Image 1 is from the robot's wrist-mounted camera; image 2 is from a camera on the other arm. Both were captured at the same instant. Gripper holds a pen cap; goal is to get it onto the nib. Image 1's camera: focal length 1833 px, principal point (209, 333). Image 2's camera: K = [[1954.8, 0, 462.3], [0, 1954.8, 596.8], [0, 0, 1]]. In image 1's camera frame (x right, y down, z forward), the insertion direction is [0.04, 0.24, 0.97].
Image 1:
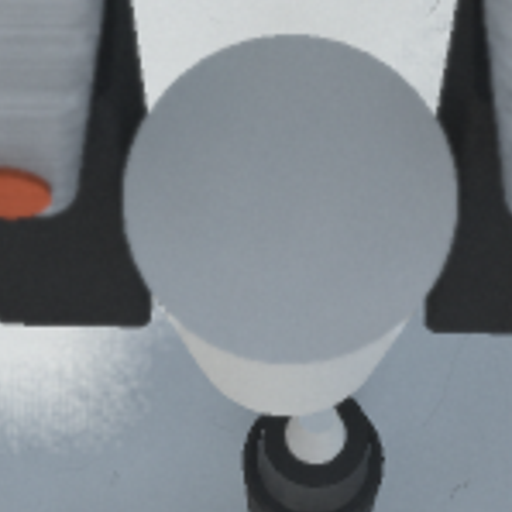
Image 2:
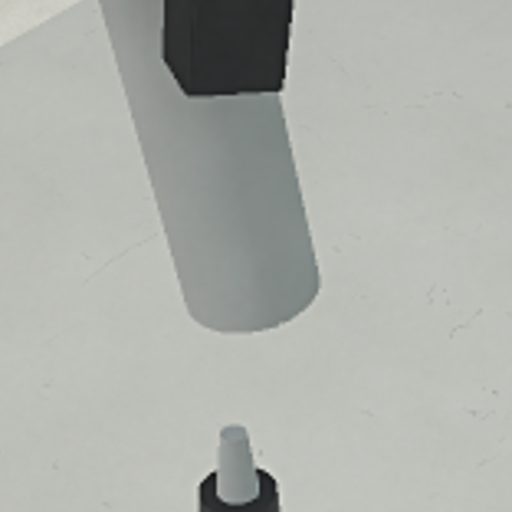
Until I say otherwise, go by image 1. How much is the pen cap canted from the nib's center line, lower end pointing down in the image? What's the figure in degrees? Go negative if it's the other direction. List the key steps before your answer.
Lower end at (287, 314)
50 mm back along its center line: (289, 221)
If it were straight, that would be at (289, 79)
The difference has a component of 137.9 px down in the image
At about 17.87 px/mm, that's 137.9 / 17.87 = 7.7 mm
Its tail end leans asin(7.7 / 50) = 9° that way, so its lower end points up in the image
Answer: -9
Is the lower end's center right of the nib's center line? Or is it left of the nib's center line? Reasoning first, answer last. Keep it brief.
Lower end at (287, 314), nib at (317, 415)
Gap along the axis ≈ 17.9 mm
Pushed straight on, it lands at (287, 365)
Its miss has a component of 29.2 px left
Scale that way ≈ 11.26 px/mm
Offset = 29.2 / 11.26 = 2.6 mm
Answer: left
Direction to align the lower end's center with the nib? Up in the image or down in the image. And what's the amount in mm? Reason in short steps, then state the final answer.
Lower end at (287, 314), nib at (317, 415)
Gap along the axis ≈ 17.9 mm
Pushed straight on, it lands at (287, 365)
Its miss has a component of 50.4 px up in the image
Scale that way ≈ 11.0 px/mm
Offset = 50.4 / 11.0 = 4.6 mm
Answer: down, 4.6 mm
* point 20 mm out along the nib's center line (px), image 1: (321, 364)
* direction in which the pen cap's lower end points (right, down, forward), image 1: [0.04, 0.09, 1.00]
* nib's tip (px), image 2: (233, 433)
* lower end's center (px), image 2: (253, 292)
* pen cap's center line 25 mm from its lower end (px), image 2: (207, 109)
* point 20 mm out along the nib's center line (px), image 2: (222, 296)
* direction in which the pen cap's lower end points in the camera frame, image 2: [0.13, 0.69, 0.71]
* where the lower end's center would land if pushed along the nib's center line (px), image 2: (261, 412)
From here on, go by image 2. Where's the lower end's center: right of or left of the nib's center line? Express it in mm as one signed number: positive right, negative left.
3.6
